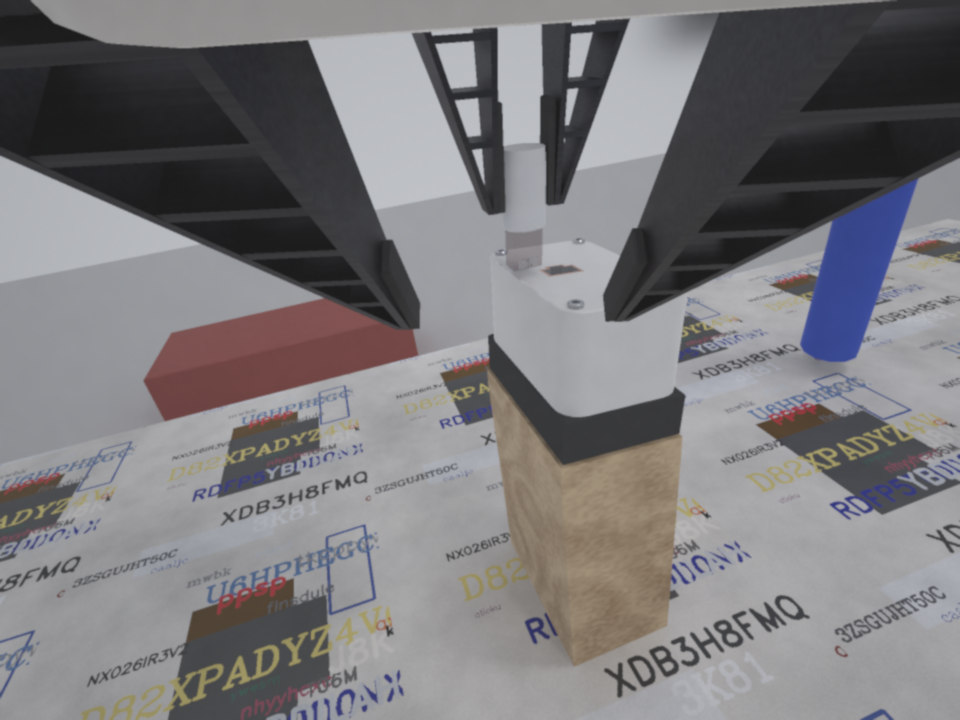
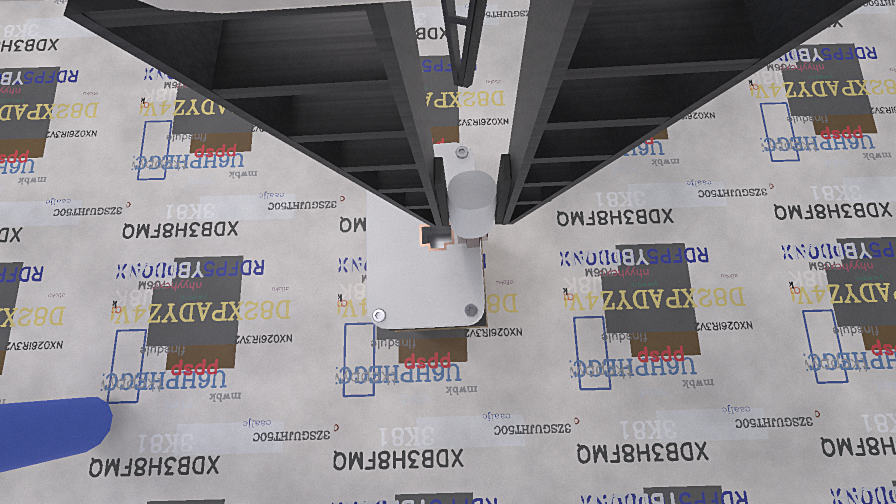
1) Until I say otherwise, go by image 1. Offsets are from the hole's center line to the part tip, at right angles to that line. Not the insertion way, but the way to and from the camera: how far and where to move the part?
4.3 mm farther from the camera
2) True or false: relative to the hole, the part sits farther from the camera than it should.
False
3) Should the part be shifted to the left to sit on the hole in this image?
No
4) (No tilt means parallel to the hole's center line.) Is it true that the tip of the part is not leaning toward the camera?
Yes
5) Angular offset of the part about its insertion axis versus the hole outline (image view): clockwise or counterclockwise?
counterclockwise
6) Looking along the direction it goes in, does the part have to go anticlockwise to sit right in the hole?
No
